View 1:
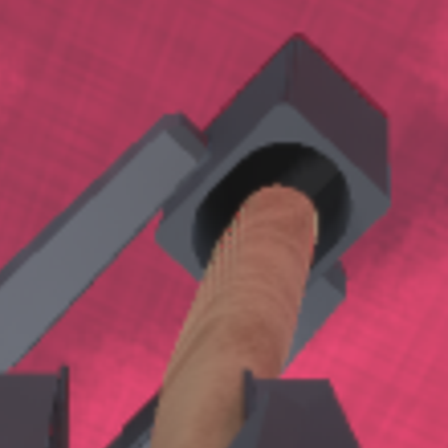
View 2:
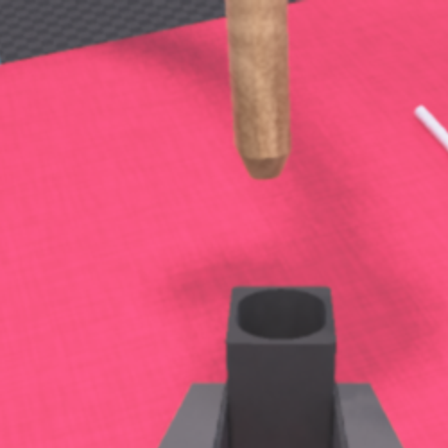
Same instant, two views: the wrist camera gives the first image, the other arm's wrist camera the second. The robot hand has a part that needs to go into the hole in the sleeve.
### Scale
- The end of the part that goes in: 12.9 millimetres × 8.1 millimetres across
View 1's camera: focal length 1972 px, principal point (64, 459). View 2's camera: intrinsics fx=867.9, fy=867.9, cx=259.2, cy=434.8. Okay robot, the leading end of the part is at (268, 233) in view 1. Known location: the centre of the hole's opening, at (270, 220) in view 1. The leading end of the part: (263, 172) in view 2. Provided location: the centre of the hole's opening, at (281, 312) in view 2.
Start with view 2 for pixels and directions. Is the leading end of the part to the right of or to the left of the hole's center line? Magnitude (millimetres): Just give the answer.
Left, 2.8 mm
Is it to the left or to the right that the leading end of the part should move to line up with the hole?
Right
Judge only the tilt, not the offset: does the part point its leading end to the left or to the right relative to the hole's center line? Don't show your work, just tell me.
Right
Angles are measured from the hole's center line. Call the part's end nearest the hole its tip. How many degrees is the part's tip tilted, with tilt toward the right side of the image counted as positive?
2°
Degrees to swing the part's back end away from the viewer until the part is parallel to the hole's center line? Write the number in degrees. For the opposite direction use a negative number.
0
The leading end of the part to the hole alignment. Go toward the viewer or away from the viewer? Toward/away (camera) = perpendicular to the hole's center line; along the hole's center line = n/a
Toward
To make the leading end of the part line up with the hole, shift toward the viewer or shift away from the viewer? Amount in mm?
Toward, 4.2 mm
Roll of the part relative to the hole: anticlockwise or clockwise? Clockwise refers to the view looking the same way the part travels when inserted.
Anticlockwise
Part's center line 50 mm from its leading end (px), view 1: (214, 399)
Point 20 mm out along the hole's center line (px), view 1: (261, 274)
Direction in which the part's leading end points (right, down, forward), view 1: [0.18, -0.37, 0.91]
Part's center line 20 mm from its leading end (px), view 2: (257, 33)
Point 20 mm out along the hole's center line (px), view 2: (281, 193)
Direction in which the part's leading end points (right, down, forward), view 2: [0.05, 0.83, 0.55]
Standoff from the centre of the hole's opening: 22.0 mm
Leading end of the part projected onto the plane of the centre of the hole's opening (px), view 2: (264, 302)
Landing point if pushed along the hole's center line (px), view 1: (278, 178)
